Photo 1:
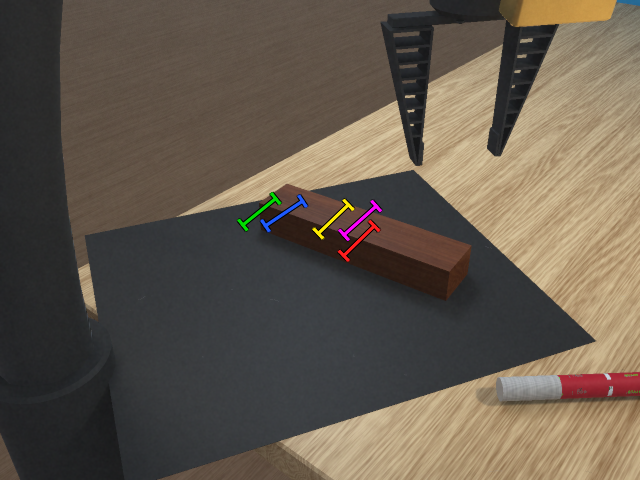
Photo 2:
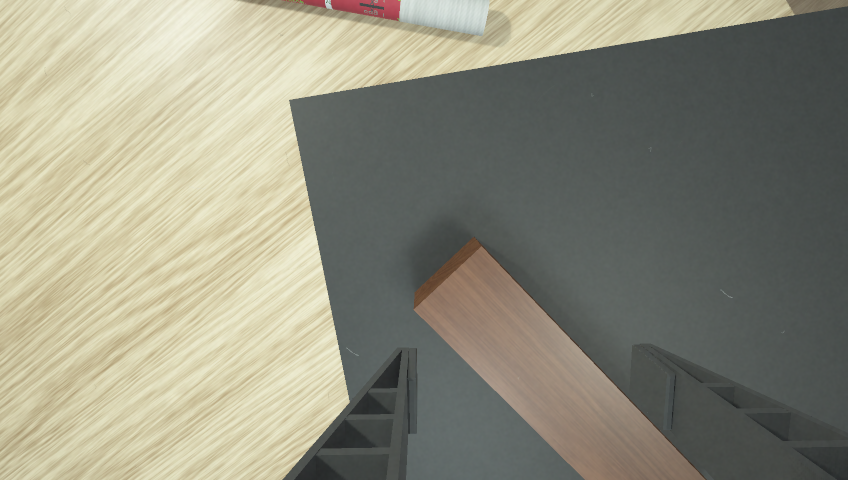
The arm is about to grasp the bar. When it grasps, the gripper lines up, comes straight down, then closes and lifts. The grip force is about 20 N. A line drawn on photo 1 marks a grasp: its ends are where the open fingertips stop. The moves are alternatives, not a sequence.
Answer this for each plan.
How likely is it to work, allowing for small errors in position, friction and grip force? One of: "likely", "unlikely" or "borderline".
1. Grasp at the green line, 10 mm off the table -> unlikely
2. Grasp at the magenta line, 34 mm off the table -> unlikely
